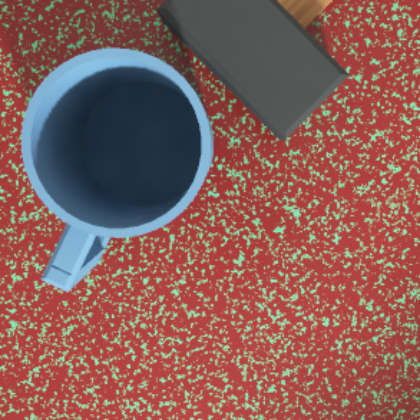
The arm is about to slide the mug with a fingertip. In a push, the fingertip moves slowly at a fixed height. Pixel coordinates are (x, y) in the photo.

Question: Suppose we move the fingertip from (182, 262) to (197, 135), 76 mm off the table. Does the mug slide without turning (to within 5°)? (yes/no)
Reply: no
